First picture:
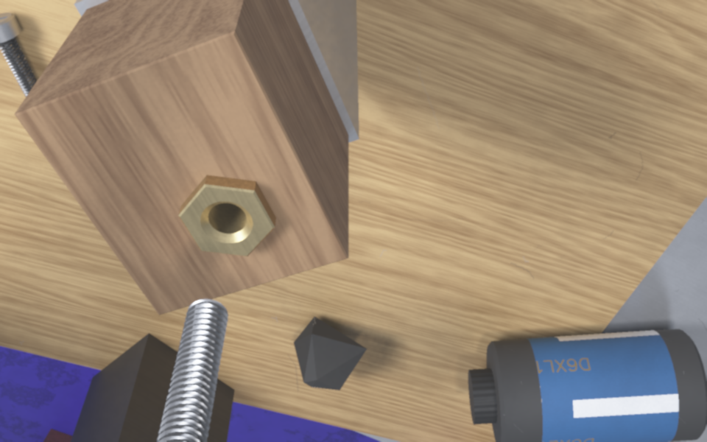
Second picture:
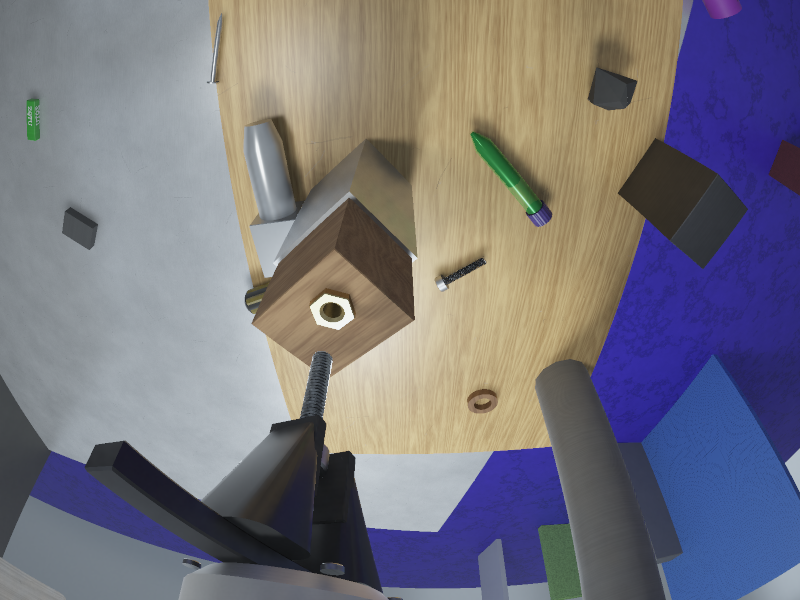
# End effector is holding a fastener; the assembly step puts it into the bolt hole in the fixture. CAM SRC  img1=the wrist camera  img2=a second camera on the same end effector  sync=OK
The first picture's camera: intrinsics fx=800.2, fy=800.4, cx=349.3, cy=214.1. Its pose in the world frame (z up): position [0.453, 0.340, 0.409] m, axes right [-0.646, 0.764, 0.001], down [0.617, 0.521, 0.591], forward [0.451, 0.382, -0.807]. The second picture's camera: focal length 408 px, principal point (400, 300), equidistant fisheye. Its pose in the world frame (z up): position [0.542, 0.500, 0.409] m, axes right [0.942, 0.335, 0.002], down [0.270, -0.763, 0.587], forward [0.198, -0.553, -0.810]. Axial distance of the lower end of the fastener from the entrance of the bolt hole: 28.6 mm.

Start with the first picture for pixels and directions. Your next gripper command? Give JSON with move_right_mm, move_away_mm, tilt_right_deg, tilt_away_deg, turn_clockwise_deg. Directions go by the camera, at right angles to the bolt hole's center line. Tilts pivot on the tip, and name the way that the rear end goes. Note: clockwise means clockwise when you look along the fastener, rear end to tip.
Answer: {"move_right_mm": 0.0, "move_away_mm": 0.0, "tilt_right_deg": 0, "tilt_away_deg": 0, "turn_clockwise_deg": 0}
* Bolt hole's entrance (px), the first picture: (226, 222)
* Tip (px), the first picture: (208, 312)
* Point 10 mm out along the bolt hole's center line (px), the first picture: (220, 251)
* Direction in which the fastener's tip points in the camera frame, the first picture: [0.00, -0.59, 0.80]
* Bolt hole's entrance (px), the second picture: (332, 312)
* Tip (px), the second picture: (322, 357)
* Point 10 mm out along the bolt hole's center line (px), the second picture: (328, 327)
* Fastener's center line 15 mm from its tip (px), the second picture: (317, 386)
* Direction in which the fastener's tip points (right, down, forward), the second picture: [-0.01, -0.59, 0.81]
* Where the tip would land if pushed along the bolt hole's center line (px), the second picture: (332, 312)
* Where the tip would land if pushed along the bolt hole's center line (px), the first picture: (226, 222)

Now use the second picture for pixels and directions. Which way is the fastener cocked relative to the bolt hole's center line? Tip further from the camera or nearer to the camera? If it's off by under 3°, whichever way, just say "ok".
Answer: ok
